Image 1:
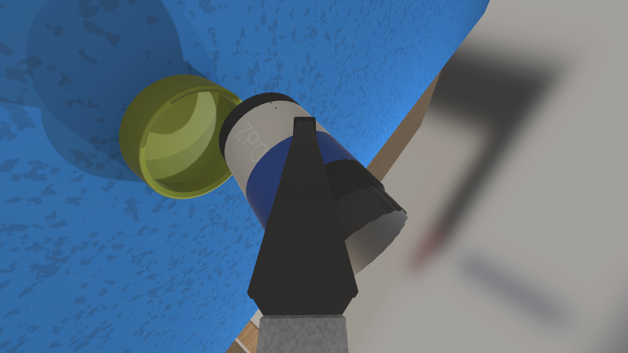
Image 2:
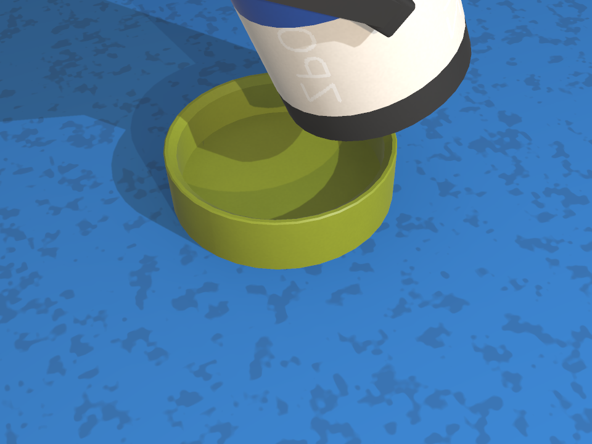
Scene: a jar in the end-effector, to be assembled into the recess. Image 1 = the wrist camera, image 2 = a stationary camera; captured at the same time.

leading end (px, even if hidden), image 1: [263, 133]
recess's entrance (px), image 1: [205, 147]
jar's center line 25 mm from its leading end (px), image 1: [284, 160]
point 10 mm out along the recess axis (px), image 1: [217, 155]
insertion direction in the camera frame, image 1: [-0.79, -0.47, 0.39]
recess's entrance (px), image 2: [280, 139]
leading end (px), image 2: [376, 75]
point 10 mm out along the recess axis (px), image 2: [278, 110]
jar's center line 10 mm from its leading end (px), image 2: [365, 46]
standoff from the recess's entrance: 15.8 mm
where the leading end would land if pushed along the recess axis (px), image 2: [373, 121]
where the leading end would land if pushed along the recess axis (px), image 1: [244, 122]

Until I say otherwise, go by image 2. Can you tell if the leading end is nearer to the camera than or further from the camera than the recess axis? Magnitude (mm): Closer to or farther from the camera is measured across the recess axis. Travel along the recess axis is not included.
further, 7.8 mm

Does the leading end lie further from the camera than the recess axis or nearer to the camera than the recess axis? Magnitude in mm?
further, 7.8 mm

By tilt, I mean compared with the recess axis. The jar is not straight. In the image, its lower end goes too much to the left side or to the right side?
right

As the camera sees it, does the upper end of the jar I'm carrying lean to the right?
No

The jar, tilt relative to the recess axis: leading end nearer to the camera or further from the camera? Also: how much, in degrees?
further, 5 deg

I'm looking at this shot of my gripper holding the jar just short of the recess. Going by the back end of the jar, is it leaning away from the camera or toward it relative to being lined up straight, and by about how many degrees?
Toward the camera, 5°

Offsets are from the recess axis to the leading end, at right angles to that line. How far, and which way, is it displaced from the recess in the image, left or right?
25.9 mm right

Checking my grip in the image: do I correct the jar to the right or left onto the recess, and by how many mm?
Left, 25.9 mm
